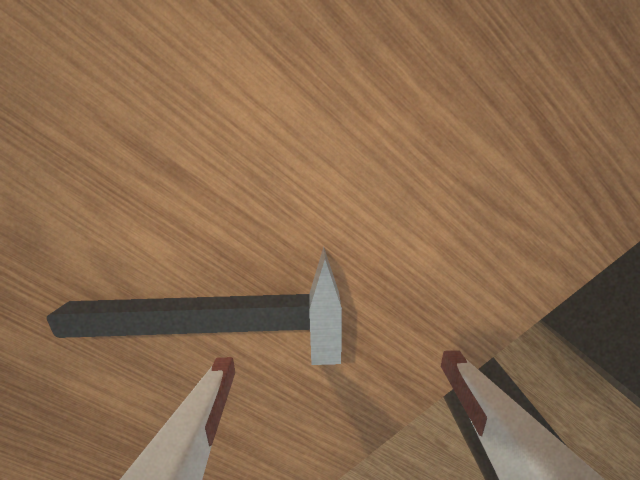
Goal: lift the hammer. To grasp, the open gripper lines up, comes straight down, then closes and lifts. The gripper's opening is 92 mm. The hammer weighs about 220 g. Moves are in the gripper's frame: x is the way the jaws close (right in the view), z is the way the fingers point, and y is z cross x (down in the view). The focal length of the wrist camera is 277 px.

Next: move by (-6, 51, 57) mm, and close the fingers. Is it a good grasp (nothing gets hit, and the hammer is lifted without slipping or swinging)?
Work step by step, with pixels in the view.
Open fingertips: (256, 359) and (386, 355)
Their height above the table: 12 mm
Way in: clear.
The fingers overlap it by 8 mm from their tips.
Width at the pads: 19 mm
Once gripped, the pads press on it head-on.
Weight: about 220 g
Center of mass: (308, 316), 33 mm horizontally from the middle of where it's gripped
The pads can hold that.
Answer: Yes

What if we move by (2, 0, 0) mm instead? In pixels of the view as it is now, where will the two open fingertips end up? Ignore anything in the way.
(238, 365) and (444, 358)

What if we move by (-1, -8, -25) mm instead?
(208, 404) and (472, 396)
